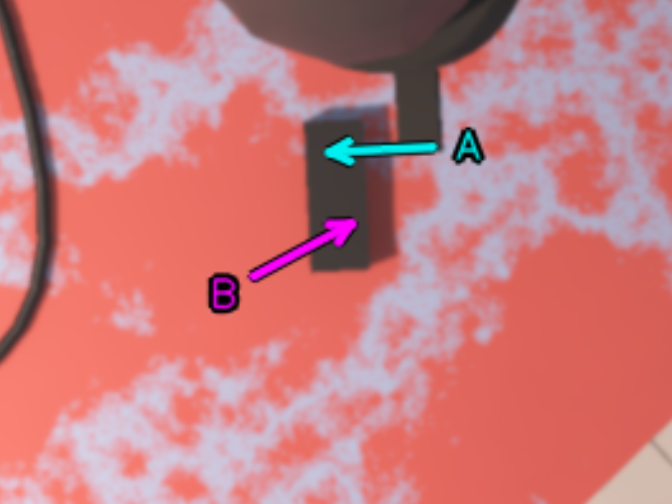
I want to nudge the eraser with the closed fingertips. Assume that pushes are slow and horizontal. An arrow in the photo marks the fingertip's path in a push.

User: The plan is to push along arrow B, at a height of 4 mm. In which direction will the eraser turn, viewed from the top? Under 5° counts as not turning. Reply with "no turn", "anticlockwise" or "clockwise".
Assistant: anticlockwise
